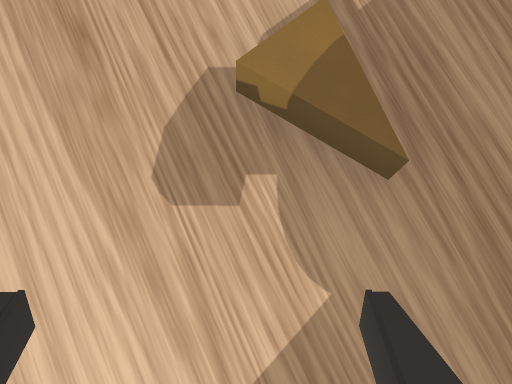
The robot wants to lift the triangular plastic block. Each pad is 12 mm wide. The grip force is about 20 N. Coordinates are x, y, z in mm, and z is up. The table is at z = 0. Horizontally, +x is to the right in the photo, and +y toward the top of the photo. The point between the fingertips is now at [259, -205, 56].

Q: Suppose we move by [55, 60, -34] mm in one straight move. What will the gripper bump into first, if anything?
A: Nothing

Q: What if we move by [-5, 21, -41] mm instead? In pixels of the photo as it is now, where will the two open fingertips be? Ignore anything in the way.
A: [77, 246] and [313, 246]

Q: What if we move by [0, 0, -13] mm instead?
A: [52, 309] and [349, 308]

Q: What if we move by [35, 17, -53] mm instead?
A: [197, 264] and [415, 264]

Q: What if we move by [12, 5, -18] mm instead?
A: [104, 292] and [386, 292]

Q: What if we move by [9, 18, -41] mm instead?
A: [119, 255] and [354, 256]
